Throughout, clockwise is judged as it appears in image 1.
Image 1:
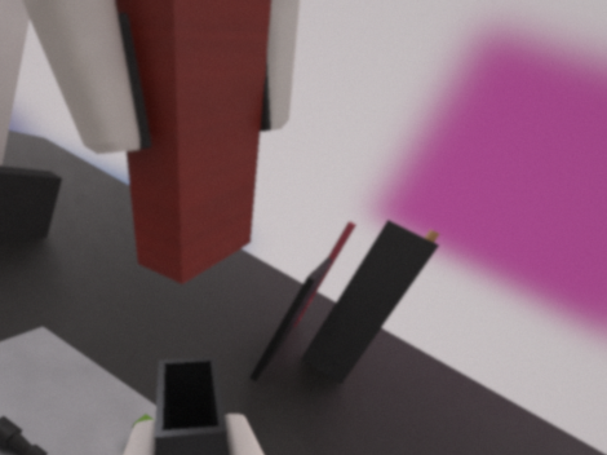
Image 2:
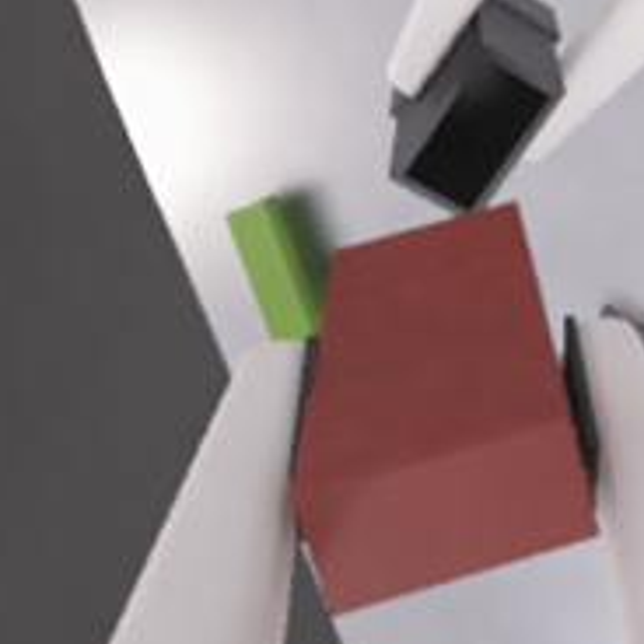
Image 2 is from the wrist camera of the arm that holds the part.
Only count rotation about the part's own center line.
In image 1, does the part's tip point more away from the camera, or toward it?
away
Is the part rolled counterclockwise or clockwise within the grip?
counterclockwise
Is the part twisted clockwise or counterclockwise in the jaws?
counterclockwise
